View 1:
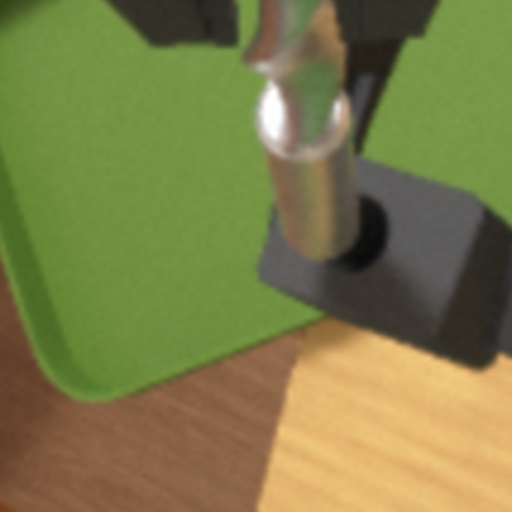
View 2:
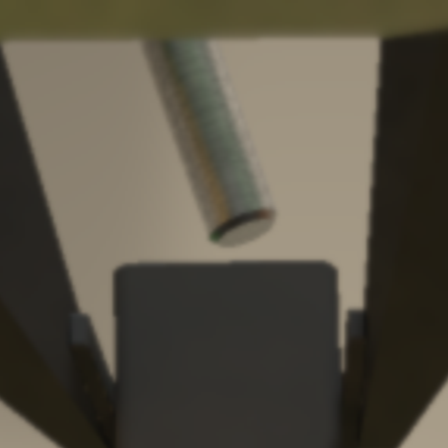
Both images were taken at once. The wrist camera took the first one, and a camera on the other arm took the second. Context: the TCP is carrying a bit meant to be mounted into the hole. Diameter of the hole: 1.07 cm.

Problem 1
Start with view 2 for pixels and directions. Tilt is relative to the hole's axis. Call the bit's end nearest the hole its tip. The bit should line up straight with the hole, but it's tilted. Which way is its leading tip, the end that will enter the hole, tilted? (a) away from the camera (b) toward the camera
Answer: a

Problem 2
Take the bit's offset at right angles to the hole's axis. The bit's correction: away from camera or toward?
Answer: Toward the camera.

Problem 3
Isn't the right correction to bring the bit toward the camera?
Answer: Yes

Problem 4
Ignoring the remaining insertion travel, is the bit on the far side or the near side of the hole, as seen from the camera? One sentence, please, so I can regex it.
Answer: It is on the far side.

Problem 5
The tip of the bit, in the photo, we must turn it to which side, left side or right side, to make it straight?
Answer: left

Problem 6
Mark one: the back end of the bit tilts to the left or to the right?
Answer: left

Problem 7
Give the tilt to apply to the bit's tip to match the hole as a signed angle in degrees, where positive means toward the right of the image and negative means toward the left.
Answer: -19°
